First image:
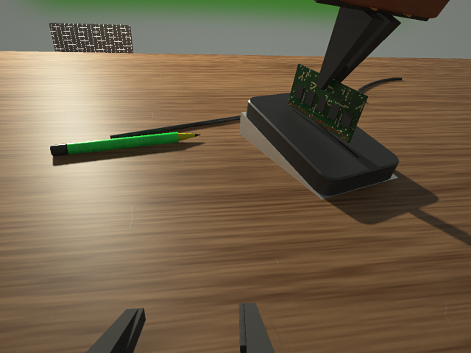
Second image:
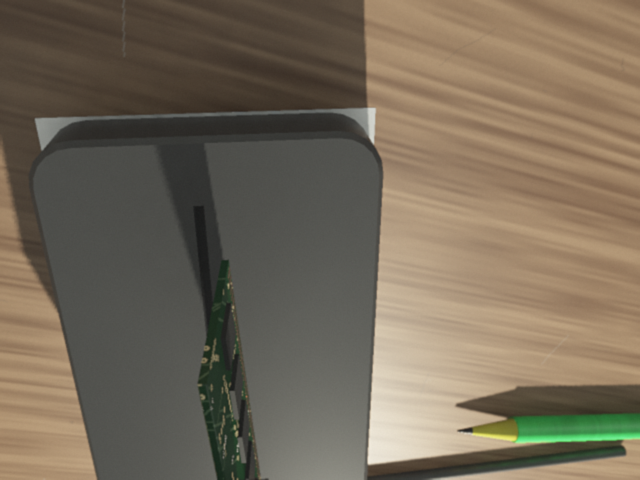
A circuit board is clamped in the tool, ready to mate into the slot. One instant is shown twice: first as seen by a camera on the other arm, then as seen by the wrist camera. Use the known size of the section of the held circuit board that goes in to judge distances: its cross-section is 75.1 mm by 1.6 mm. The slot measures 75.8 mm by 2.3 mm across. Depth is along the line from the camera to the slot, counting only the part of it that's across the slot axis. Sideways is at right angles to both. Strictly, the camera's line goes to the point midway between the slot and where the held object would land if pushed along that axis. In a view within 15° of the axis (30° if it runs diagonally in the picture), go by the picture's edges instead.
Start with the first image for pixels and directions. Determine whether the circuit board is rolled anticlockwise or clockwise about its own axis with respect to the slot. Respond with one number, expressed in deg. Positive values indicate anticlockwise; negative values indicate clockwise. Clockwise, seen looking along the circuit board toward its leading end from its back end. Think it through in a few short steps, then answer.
Across its leading end, its midline runs from [289, 105] to [347, 142]
Matched to the slot, that would run from [290, 104] to [345, 142]
So it's rolled about 3° anticlockwise
So: +3
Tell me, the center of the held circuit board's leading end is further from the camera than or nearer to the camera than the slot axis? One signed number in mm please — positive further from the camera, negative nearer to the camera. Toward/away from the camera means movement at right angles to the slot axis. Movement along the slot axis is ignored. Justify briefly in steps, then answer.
The first image: leading end at [315, 121], slot at [327, 131]
The second image: leading end at [244, 385], slot at [212, 346]
Let g be the gap along the axis, d the offset away from the first image's camera, and s the offset to the right in the first image
s ≈ -11.2 mm
In the first image it looks 4.6 mm out along the axis: 0.88 g + 0.47 d + 0.01 s = 4.6
In the second image it looks 8.3 mm across the axis (right is positive): -0.64 d - 0.77 s = 8.3
Solving: g = 5.1 mm, d = 0.5 mm
So: +0.5
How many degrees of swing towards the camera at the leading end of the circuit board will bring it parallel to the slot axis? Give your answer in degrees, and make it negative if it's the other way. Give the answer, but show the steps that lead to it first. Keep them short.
If it were straight, the circuit board would be seen about 63° from end-on
It's seen about 71° from end-on
Its back end leans 71 - 63 = 8° further from the camera, so its leading end points nearer to the camera
So: -8
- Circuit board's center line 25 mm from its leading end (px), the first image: [325, 92]
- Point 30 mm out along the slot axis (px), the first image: [338, 97]
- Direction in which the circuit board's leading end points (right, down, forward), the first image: [-0.17, 0.83, 0.53]
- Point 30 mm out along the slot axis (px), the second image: [207, 437]
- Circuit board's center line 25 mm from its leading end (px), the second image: [234, 472]
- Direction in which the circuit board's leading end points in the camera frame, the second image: [-0.03, -0.54, 0.84]
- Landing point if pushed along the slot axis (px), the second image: [243, 371]
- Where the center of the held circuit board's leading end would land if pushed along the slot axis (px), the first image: [313, 127]
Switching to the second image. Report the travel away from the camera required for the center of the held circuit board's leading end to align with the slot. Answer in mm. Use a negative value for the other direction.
-7.9
